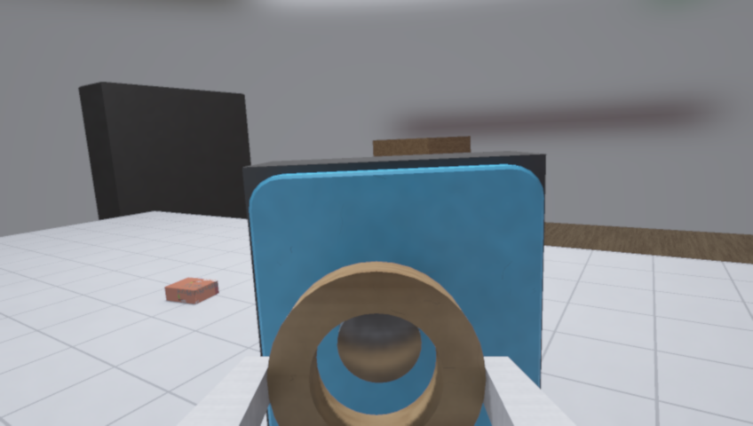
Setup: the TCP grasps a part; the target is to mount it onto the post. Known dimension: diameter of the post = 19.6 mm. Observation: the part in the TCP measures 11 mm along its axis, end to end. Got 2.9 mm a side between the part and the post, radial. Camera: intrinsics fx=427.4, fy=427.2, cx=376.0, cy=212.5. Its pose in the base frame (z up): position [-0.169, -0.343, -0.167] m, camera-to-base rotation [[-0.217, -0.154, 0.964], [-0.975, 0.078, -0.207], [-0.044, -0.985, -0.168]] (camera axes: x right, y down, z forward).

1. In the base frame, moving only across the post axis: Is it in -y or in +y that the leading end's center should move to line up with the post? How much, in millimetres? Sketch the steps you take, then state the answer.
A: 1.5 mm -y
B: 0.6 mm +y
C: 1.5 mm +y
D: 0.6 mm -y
Move right ≈ 0.7 mm, along [-0.22, -0.98, -0.04]
Move away from the camera ≈ 1.0 mm, along [0.01, 0.04, -1.00]
y: 0.7 × -0.98 + 1.0 × 0.04 = -0.6 mm
So: D
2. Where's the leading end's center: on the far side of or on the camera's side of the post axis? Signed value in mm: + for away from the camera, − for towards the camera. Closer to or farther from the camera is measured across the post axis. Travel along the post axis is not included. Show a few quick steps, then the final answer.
Leading end at (376, 357), post at (379, 344)
Gap along the axis ≈ 7.9 mm
Pushed straight on, it lands at (376, 340)
Its miss has a component of 3.9 px towards the camera
Scale that way ≈ 4.03 px/mm
Offset = 3.9 / 4.03 = 1.0 mm
So: -1.0
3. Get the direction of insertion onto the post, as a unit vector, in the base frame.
[0.98, -0.22, 0.00]
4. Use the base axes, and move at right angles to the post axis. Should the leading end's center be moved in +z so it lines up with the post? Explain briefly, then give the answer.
Move right ≈ 0.7 mm, along [-0.22, -0.98, -0.04]
Move away from the camera ≈ 1.0 mm, along [0.01, 0.04, -1.00]
z: 0.7 × -0.04 + 1.0 × -1.0 = -1.0 mm
So: No
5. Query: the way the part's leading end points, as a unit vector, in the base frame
[0.97, -0.21, -0.11]
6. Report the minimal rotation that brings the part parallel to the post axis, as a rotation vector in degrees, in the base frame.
[-1, -6, 0]
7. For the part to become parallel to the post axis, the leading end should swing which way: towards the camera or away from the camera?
Towards
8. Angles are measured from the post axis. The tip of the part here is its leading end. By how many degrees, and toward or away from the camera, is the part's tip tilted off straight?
6 degrees, away from the camera.
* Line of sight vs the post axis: 27°
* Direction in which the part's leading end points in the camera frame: [0.00, -0.06, 1.00]
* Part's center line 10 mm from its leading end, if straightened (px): (376, 383)
